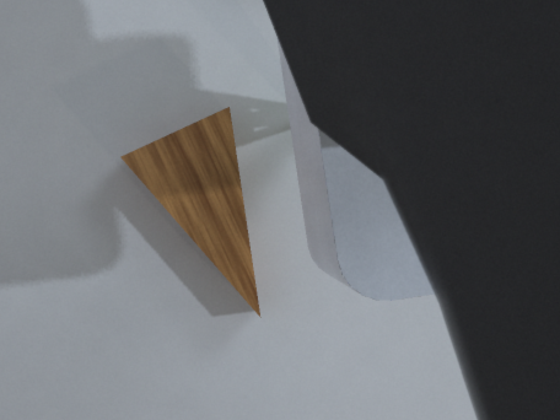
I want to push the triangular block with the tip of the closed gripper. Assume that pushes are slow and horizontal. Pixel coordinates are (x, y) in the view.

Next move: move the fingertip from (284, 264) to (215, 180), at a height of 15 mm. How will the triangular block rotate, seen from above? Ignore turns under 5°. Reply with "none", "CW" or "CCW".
none
